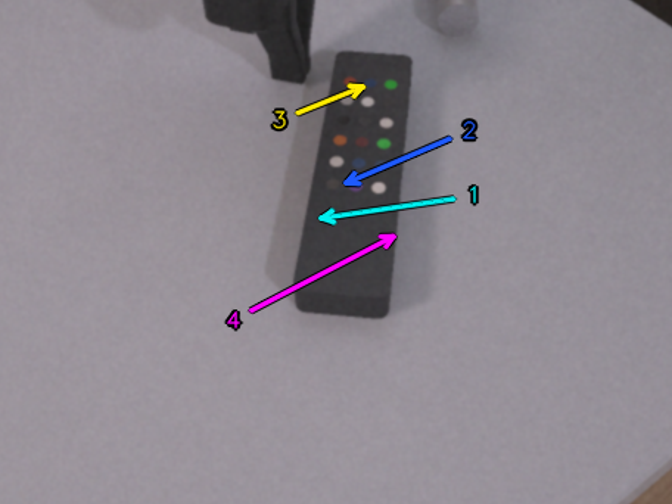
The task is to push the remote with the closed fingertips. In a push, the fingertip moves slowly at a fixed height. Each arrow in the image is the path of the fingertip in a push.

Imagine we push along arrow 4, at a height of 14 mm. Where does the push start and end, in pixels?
From (251, 310) to (393, 236)

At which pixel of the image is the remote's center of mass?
(359, 169)

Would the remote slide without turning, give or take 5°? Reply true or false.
false
